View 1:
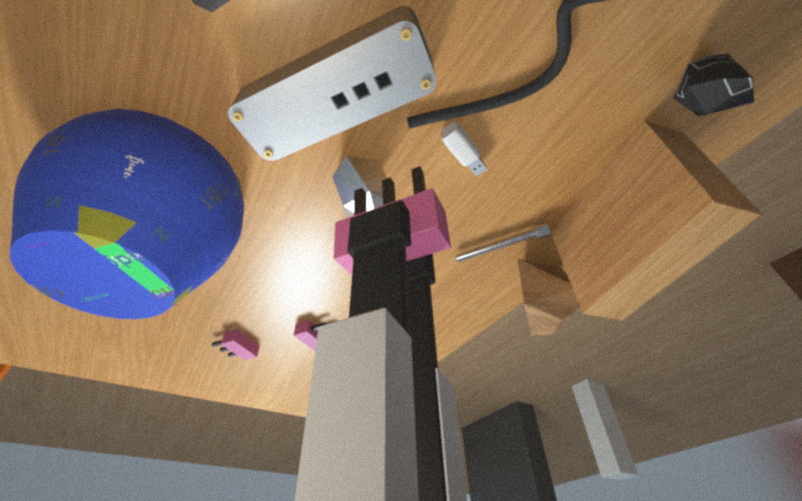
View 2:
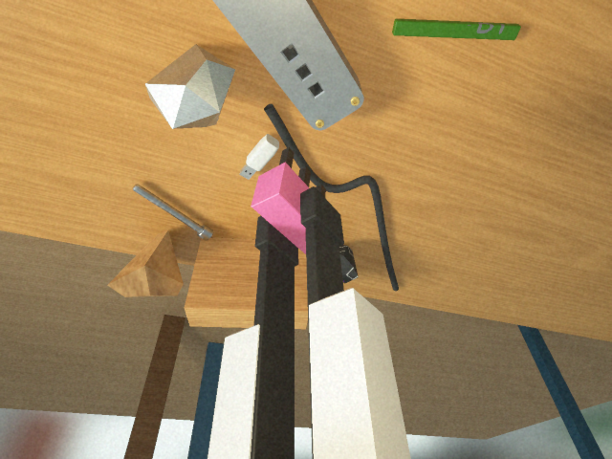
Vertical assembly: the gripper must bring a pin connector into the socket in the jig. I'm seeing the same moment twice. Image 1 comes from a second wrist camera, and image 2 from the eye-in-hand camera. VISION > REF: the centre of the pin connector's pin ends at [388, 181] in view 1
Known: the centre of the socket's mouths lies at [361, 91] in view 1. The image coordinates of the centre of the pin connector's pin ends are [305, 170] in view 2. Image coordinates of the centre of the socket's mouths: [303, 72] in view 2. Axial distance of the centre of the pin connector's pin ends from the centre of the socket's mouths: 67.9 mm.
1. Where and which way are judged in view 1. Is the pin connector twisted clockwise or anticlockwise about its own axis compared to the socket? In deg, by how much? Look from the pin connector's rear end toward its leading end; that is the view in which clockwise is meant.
0°

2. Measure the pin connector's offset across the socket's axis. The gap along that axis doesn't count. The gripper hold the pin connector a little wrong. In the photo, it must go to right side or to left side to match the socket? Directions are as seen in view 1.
Left side

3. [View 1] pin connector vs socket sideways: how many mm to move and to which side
13.3 mm, left

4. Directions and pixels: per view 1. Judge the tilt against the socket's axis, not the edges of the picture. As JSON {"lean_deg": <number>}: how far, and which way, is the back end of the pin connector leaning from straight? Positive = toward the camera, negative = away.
{"lean_deg": -7}

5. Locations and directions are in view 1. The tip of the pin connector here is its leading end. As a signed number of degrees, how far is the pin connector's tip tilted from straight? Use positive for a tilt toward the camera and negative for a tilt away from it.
+7°

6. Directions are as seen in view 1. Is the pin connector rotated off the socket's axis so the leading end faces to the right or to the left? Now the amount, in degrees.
Left, 3°

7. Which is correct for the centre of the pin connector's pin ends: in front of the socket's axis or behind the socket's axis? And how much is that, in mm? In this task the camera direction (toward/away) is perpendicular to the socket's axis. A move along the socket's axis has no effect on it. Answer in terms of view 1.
Behind, 2.0 mm

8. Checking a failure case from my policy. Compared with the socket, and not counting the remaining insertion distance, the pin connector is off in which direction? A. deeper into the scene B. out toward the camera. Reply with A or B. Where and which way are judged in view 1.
A
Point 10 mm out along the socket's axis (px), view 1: [360, 100]
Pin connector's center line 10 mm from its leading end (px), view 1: [389, 201]
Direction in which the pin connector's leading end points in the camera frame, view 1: [-0.06, -0.81, 0.58]
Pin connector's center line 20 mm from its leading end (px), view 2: [300, 204]
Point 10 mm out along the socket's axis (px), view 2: [304, 80]
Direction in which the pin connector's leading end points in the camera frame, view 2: [0.09, -0.77, 0.63]
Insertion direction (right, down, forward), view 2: [-0.02, -0.74, 0.68]
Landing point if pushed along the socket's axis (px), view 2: [302, 96]
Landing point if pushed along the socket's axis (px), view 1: [388, 97]
